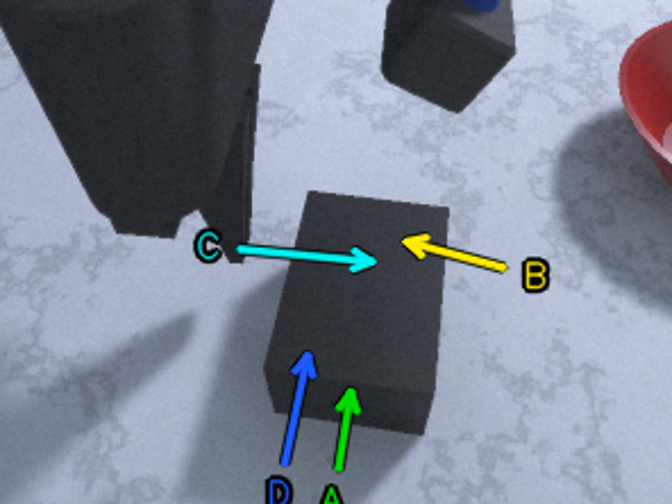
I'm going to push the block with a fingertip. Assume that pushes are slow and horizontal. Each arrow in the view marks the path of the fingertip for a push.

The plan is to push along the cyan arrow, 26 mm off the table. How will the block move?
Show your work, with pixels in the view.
The push goes from (240, 249) to (371, 261).
In the view, it goes mostly right.
The center of mass is at (363, 308). Projected to the push's height, it's at (363, 298).
The push's line passes above the center of mass.
Pushing right, above the center of mass, turns it clockwise.
Answer: It slides, and turns clockwise by about 25° (seen from above).
